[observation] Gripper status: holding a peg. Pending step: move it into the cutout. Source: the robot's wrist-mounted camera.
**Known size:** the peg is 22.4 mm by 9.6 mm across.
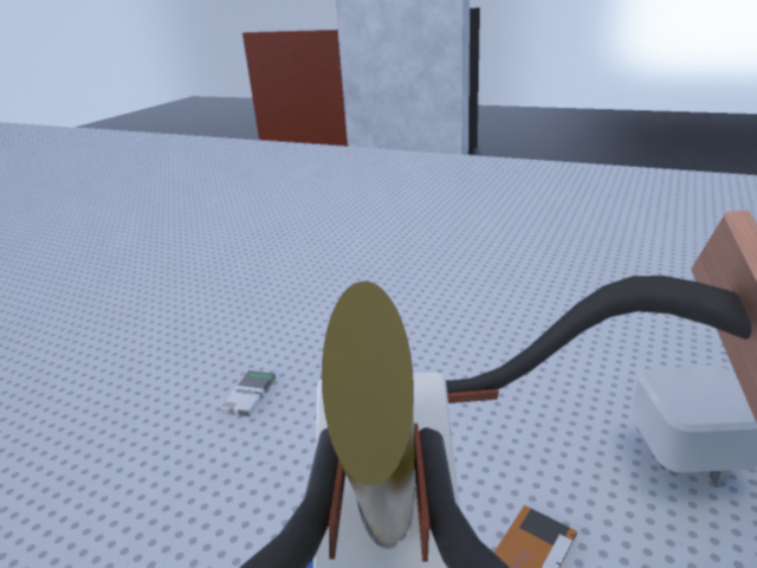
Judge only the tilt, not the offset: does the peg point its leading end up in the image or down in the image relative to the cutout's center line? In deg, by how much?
2 degrees up

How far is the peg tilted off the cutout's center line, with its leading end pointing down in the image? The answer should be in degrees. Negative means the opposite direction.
-2

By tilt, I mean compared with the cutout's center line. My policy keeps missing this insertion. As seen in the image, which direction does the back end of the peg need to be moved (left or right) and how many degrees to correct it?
Right, 3 degrees

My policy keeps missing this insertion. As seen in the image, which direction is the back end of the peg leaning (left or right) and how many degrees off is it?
Left, 3 degrees

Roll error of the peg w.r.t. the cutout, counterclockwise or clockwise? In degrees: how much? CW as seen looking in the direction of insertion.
1 degree counterclockwise

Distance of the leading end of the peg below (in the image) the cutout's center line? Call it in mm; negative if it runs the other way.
0

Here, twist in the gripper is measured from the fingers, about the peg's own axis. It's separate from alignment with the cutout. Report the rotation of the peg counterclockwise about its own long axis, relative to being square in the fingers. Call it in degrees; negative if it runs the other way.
5

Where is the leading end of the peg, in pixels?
(386, 473)

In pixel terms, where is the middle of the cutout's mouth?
(385, 473)

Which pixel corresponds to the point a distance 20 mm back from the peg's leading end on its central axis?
(380, 441)

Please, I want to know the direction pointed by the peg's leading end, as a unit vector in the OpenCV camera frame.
[0.05, 0.53, 0.84]

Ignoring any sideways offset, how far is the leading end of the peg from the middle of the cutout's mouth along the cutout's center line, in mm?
Hard to tell when looking along the axis: about 0 to 11 mm. A look from the side would help.

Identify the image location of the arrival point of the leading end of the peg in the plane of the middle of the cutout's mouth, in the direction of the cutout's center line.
(385, 475)
